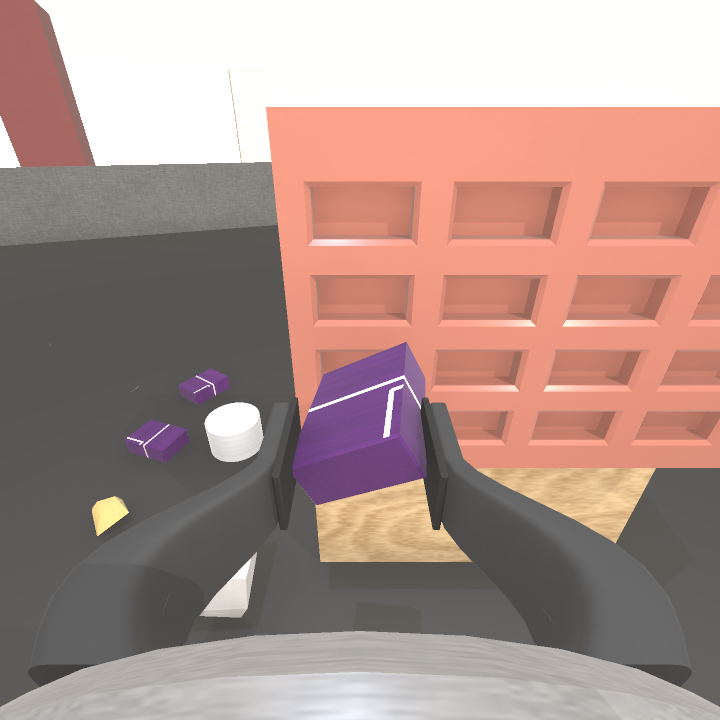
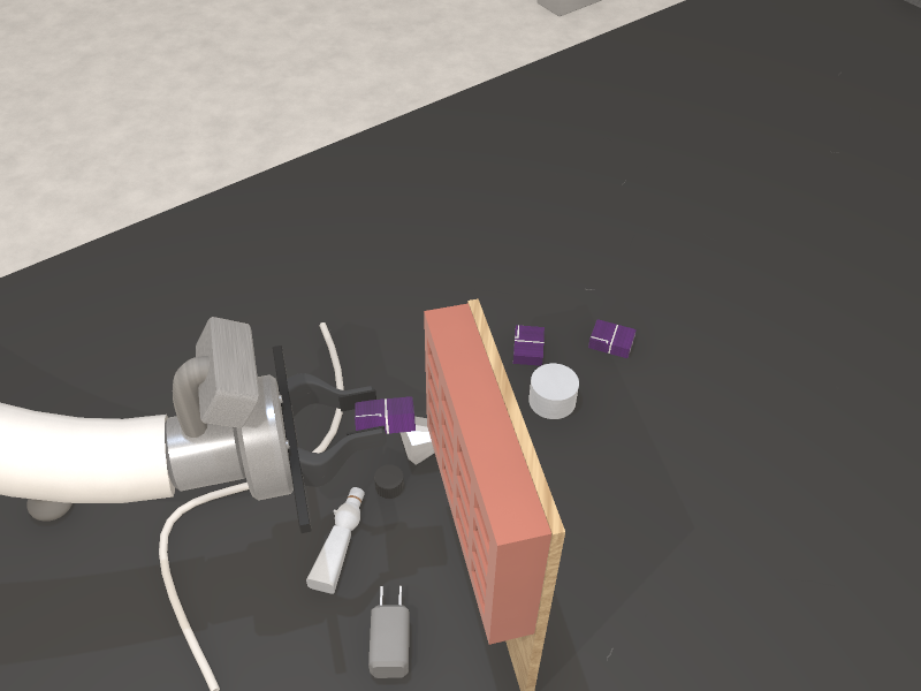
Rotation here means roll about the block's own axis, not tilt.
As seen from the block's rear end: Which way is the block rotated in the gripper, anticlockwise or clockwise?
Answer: anticlockwise
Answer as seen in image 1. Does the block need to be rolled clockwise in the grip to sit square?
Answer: yes
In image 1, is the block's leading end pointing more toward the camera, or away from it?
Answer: away
